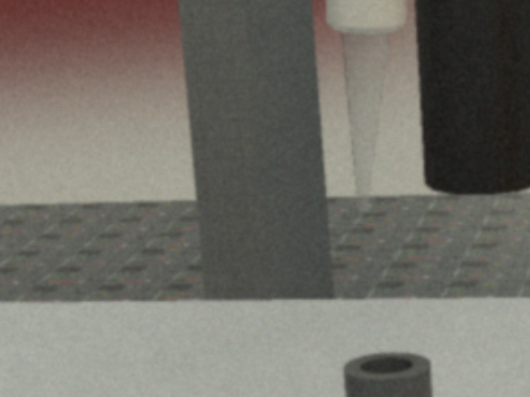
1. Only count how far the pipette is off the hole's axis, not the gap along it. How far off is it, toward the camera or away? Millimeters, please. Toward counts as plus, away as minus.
-4.3 mm

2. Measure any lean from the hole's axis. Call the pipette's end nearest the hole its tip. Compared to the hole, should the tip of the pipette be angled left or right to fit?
Right.

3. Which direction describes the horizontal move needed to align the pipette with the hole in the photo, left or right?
Right

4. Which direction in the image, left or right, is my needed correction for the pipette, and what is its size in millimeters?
Right, 1.7 mm

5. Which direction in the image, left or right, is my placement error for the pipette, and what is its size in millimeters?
Left, 1.7 mm
